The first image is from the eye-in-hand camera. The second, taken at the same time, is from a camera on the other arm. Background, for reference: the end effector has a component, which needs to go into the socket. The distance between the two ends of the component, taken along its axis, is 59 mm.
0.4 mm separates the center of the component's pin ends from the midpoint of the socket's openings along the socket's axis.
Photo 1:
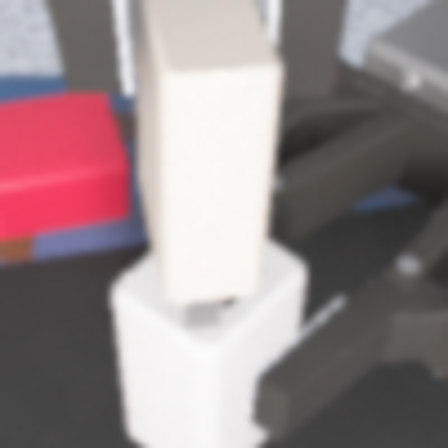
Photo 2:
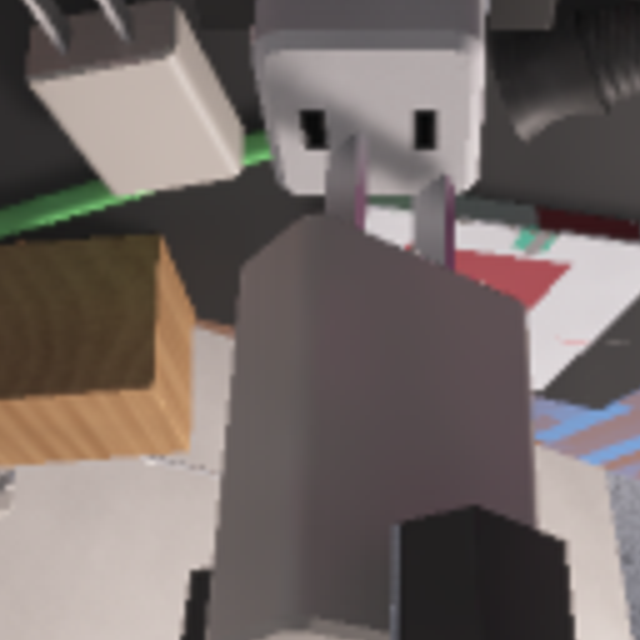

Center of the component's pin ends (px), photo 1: [195, 299]
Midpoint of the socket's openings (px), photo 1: [208, 274]
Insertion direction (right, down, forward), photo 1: [-0.02, 0.59, 0.81]
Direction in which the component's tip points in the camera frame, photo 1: [-0.04, 0.61, 0.79]
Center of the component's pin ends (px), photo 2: [391, 165]
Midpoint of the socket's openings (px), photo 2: [369, 130]
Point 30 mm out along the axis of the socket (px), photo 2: [362, 365]
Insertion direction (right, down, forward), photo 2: [0.00, -0.88, 0.47]
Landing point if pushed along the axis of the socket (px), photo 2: [391, 162]
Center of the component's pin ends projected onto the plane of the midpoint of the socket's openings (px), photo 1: [195, 300]

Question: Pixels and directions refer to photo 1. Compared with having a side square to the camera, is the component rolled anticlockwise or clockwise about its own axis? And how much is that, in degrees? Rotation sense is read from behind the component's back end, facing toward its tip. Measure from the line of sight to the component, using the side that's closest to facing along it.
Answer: 11 degrees anticlockwise

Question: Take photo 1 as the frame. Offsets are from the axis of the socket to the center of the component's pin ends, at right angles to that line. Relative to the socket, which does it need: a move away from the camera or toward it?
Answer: away

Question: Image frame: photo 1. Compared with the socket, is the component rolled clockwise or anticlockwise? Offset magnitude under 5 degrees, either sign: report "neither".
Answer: Clockwise

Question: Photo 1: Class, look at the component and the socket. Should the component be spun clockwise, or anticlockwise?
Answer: anticlockwise

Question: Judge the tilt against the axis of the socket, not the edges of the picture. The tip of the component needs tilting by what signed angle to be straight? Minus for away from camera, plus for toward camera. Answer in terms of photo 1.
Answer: -2°

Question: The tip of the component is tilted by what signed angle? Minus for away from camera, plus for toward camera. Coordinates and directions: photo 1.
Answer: +2°

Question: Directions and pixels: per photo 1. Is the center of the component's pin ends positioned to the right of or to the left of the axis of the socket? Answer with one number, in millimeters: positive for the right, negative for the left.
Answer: -2.4

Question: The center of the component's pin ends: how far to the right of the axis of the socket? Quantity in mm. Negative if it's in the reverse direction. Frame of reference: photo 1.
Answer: -2.4

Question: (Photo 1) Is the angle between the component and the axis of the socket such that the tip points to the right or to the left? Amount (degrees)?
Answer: 1 degree left

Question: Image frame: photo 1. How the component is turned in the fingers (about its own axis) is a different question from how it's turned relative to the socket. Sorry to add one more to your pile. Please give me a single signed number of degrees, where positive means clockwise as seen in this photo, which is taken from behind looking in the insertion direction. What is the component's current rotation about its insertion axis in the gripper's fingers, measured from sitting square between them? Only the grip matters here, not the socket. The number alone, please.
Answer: -12

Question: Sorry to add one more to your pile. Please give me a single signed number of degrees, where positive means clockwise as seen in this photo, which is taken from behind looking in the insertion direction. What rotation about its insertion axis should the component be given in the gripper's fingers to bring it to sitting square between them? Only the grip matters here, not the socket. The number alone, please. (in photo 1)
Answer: 12
